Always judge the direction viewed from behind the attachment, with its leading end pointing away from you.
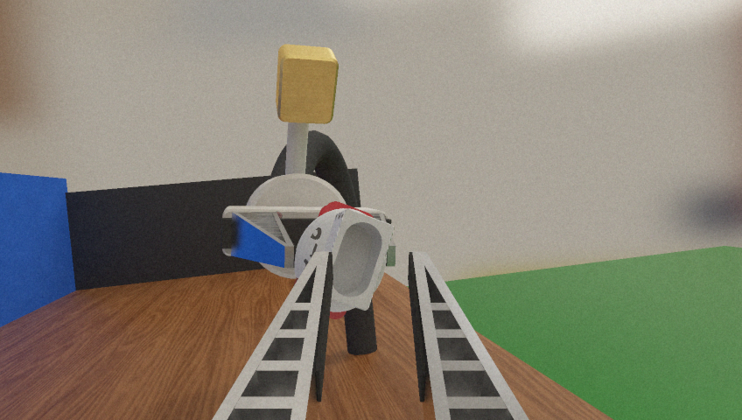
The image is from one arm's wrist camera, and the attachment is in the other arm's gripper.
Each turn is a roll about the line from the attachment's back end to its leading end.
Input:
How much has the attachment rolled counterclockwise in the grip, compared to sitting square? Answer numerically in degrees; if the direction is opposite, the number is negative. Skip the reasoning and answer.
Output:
20
